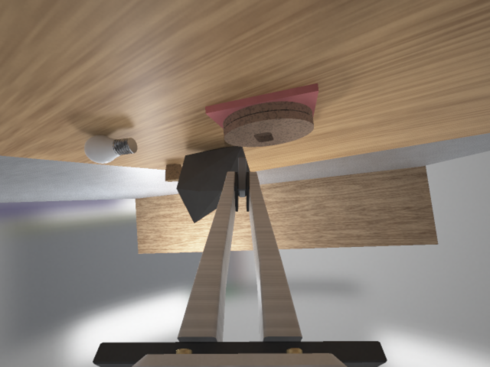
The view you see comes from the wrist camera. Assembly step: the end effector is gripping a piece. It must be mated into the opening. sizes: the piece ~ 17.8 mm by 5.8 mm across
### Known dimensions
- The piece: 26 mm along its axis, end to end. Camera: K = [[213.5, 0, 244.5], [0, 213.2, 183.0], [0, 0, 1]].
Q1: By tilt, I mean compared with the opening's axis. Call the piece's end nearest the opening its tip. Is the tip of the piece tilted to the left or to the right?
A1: The tip is tilted to the right.

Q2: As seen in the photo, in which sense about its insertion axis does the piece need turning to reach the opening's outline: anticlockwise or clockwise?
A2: anticlockwise

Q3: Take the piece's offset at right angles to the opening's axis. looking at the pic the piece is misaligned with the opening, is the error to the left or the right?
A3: to the left

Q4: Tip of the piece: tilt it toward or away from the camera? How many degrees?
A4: Toward, 15°

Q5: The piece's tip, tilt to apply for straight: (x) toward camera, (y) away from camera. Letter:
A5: x

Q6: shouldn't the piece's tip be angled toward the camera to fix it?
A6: yes
